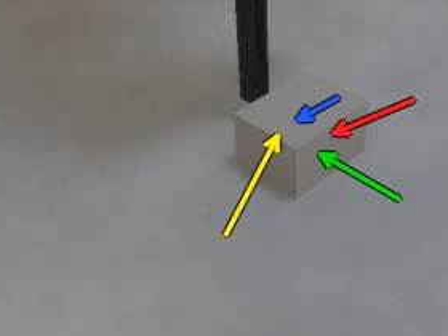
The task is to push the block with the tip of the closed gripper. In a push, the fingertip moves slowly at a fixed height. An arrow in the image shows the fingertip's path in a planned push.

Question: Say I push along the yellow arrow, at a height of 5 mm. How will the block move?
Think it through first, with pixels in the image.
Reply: The push goes from [226, 234] to [277, 136].
In the image, it goes mostly up.
The center of mass is at [301, 132]. Projected to the push's height, it's at [301, 148].
The push's line passes left of the center of mass.
Pushing up, left of the center of mass, turns it clockwise.
Answer: It slides, and turns clockwise by about 30° (seen from above).
